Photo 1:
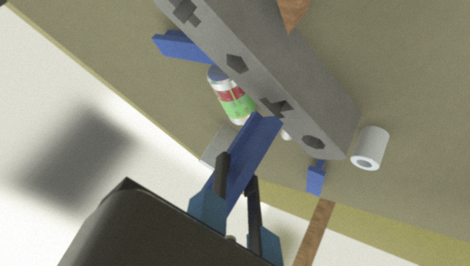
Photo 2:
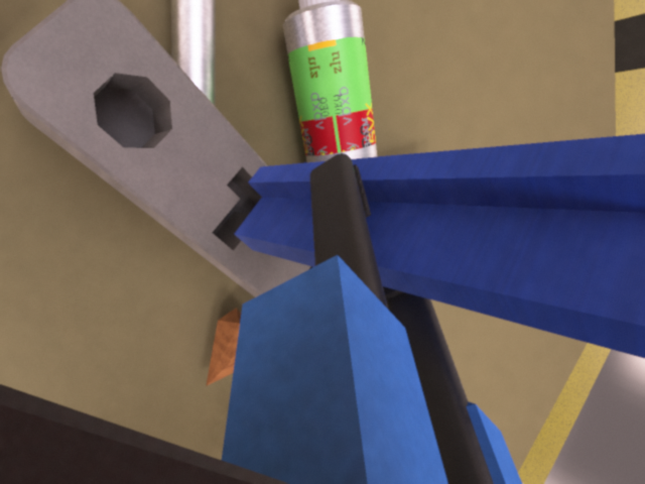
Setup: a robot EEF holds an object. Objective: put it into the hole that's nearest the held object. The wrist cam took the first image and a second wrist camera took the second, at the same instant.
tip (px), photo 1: [270, 120]
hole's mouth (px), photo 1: [278, 107]
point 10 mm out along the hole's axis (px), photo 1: [272, 118]
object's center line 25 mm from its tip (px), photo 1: [251, 150]
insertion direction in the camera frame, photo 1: [0.49, -0.80, 0.35]
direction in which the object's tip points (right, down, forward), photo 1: [0.53, -0.80, 0.29]
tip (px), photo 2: [263, 215]
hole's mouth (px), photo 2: [244, 215]
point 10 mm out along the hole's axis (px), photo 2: [258, 219]
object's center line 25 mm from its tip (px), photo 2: [314, 221]
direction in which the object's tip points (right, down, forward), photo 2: [-0.63, -0.12, 0.77]
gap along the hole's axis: 11 mm
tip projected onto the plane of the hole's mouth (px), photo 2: [246, 211]
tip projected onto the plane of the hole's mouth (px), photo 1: [277, 107]
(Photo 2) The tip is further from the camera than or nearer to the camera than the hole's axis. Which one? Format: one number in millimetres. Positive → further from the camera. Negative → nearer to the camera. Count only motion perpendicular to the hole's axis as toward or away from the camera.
1
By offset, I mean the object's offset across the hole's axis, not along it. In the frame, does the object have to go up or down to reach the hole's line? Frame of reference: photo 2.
It has to go down in the frame.
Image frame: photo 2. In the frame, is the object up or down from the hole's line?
It's up from the line in the frame.
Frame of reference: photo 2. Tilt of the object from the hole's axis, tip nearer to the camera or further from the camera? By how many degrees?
2° nearer
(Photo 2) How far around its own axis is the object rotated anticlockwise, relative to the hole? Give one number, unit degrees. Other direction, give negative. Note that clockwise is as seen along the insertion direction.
0
